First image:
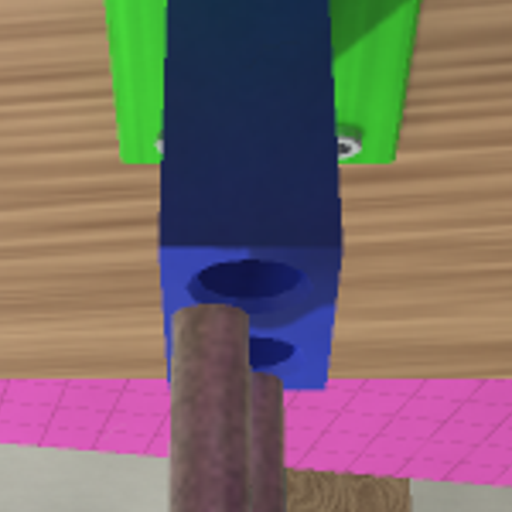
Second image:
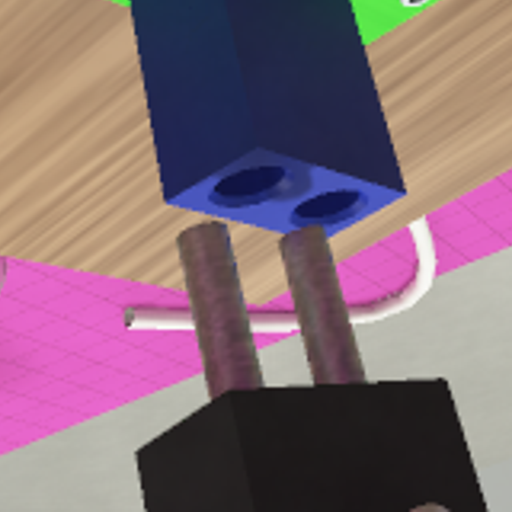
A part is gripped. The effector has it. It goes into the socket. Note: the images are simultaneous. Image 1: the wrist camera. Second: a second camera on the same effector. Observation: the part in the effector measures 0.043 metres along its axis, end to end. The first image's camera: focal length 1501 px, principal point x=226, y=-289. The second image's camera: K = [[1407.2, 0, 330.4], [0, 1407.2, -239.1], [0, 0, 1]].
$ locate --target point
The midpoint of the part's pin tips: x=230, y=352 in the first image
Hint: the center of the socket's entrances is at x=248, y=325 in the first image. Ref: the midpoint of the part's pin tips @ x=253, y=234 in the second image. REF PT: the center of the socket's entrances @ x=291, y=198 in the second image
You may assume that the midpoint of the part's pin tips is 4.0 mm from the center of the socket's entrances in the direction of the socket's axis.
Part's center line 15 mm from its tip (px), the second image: x=294, y=401
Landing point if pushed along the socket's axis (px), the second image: x=244, y=194
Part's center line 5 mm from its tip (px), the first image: x=230, y=436
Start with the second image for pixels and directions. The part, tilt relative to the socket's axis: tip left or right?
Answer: Left
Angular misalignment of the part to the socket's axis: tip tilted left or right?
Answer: Left
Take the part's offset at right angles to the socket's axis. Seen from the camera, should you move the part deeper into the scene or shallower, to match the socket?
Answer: Deeper
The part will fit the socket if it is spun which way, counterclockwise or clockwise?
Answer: clockwise
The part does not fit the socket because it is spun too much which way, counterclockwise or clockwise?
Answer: counterclockwise
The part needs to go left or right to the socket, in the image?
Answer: Right
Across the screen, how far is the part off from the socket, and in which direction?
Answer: 4.3 mm to the left
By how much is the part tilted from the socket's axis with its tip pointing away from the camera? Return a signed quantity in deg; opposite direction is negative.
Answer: -2
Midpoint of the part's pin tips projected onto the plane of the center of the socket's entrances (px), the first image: x=230, y=290
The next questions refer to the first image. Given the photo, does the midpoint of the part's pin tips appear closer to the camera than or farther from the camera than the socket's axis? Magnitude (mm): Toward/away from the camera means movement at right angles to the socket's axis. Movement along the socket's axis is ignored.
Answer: 5.6 mm closer
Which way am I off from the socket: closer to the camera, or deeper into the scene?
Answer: Closer to the camera.
